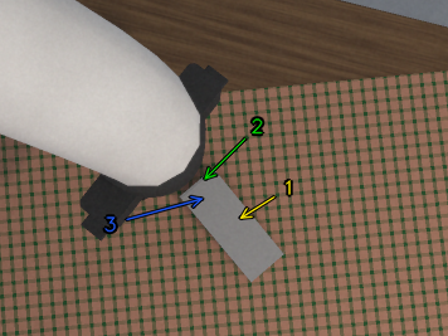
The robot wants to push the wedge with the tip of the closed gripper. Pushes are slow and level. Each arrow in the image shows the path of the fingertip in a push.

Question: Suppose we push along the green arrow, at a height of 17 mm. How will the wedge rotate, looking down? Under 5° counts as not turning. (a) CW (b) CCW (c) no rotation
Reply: b
